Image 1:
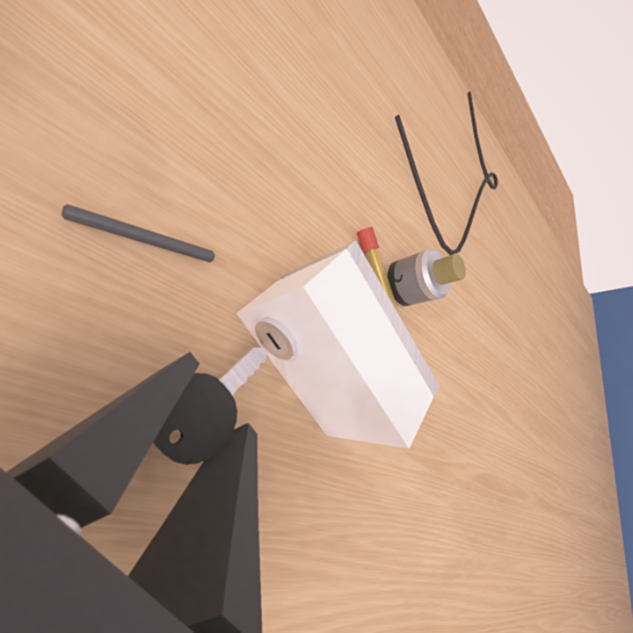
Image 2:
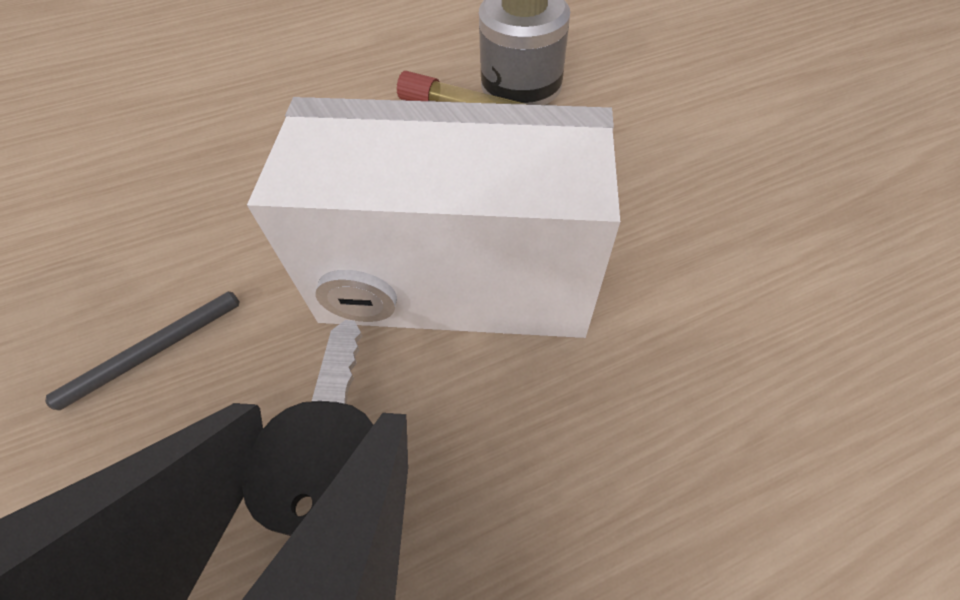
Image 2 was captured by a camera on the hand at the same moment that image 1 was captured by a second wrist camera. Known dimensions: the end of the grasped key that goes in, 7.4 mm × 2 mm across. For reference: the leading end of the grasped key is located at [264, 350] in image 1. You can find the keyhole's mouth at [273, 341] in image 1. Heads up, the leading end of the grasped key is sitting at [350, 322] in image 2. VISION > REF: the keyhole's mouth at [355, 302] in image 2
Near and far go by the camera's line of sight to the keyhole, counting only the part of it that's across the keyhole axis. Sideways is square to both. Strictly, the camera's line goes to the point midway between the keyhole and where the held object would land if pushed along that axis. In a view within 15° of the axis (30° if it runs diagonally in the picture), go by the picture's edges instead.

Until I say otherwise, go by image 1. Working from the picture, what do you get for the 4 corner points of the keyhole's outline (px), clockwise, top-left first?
[265, 333], [269, 332], [281, 349], [277, 349]

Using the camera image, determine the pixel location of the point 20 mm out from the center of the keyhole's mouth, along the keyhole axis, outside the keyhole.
[237, 376]

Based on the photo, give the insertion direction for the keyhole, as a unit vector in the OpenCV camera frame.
[0.56, -0.57, 0.61]

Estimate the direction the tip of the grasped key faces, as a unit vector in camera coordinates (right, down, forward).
[0.56, -0.57, 0.61]

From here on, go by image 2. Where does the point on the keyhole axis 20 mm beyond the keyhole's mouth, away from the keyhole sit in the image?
[336, 378]

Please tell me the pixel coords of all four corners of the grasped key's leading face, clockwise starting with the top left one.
[345, 320], [354, 320], [356, 324], [347, 324]

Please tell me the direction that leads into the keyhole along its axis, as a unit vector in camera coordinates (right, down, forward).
[0.07, -0.84, 0.54]

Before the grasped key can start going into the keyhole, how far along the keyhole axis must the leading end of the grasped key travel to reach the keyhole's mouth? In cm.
0.6 cm

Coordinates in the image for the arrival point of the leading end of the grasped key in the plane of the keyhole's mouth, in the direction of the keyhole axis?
[355, 302]

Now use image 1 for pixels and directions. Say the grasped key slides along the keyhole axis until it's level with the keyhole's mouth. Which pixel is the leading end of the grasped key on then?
[273, 341]

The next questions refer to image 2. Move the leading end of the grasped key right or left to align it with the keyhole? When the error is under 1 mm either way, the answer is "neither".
neither

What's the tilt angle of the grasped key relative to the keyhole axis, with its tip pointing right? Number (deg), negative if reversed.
0.0

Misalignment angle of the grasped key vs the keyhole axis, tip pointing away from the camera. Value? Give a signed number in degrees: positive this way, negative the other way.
0.0

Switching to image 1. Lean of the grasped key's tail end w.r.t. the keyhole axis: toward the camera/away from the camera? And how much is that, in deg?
0.0 degrees
